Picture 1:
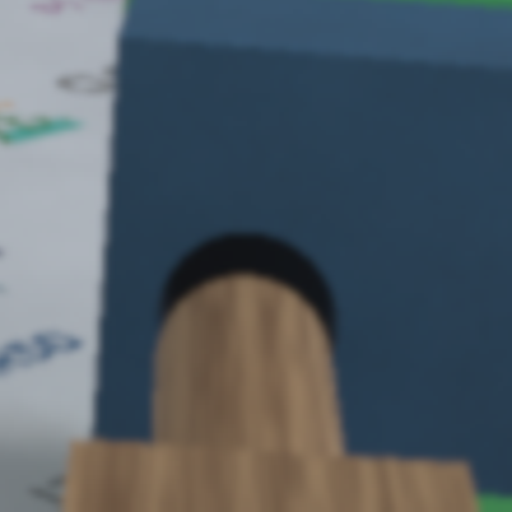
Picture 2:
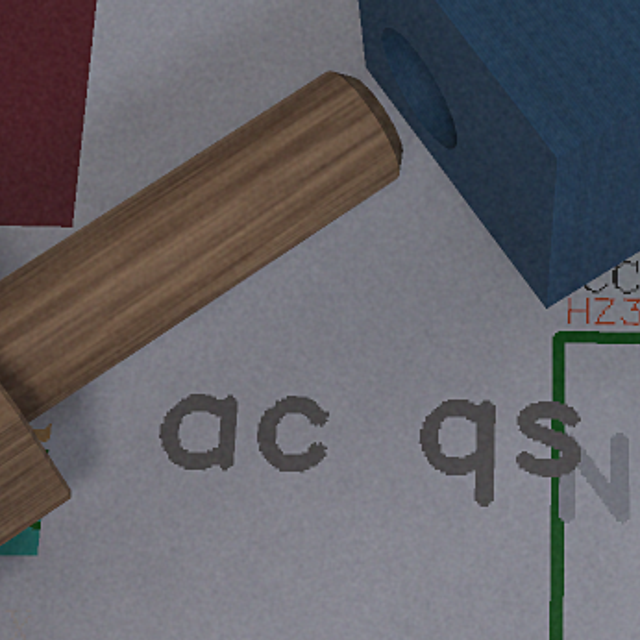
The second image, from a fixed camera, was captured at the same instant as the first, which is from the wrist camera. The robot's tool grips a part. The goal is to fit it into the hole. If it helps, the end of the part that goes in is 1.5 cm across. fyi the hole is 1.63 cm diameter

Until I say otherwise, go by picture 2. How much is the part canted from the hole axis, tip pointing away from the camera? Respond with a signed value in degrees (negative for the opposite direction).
+1

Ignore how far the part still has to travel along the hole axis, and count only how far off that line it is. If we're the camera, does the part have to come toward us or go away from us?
toward us

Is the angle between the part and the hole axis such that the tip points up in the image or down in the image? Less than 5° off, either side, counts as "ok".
ok

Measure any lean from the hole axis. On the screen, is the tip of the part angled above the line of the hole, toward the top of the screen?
Yes
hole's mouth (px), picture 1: (247, 322)
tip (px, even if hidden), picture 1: (242, 355)
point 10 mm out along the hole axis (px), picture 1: (242, 362)
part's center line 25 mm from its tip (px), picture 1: (248, 471)
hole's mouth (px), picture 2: (419, 89)
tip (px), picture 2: (375, 116)
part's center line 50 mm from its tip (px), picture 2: (16, 350)
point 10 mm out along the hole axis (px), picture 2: (348, 129)
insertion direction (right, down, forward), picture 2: [0.82, -0.52, 0.22]
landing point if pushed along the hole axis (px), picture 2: (419, 91)
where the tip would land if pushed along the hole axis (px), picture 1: (245, 331)

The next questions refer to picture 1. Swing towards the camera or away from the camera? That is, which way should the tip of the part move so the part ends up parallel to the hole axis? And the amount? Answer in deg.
0°
